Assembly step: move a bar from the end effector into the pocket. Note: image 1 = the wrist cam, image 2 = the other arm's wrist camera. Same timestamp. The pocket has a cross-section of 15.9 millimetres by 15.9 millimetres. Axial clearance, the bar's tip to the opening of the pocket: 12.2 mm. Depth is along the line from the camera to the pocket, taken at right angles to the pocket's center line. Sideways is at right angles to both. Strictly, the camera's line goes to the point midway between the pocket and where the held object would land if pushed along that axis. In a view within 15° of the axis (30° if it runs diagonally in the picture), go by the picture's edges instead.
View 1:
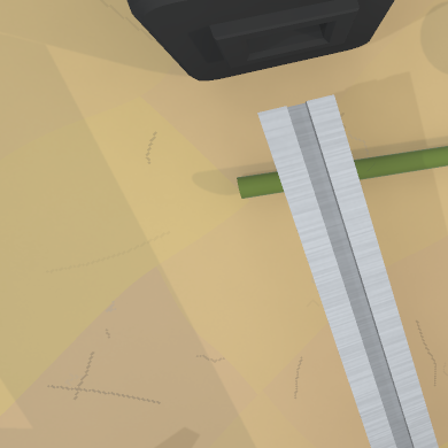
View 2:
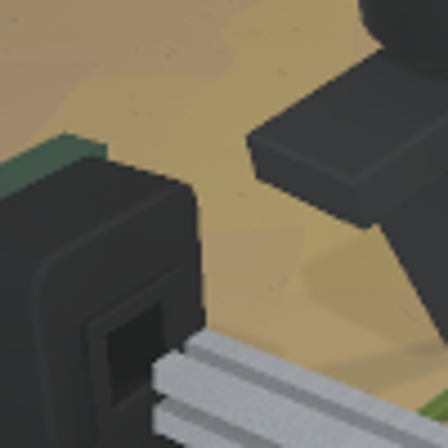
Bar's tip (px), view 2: (180, 379)
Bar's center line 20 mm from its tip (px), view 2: (265, 415)
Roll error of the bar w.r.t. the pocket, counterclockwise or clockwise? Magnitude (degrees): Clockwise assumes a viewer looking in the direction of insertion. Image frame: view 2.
0 deg
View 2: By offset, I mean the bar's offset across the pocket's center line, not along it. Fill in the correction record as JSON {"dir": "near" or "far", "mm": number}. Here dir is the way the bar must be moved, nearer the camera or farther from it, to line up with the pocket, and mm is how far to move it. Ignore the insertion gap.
{"dir": "far", "mm": 2.3}
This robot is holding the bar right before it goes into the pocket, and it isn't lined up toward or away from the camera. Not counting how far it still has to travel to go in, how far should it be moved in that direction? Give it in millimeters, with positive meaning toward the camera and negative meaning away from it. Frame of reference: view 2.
-2.3 mm
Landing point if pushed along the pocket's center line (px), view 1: (274, 44)
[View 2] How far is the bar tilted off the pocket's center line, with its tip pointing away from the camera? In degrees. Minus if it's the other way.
-2
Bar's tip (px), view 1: (294, 106)
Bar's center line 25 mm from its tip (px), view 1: (331, 222)
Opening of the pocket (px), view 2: (141, 354)
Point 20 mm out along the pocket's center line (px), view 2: (222, 384)
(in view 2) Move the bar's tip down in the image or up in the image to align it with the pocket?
Up
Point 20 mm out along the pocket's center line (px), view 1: (320, 140)
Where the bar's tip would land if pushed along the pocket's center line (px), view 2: (131, 360)
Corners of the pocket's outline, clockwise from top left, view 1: (246, 40), (330, 23), (324, 42), (251, 58)
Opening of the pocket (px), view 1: (289, 42)
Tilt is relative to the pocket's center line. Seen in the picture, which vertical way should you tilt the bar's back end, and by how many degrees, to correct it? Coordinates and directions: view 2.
Up, 2°
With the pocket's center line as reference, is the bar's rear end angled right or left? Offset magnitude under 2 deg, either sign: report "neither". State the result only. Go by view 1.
neither
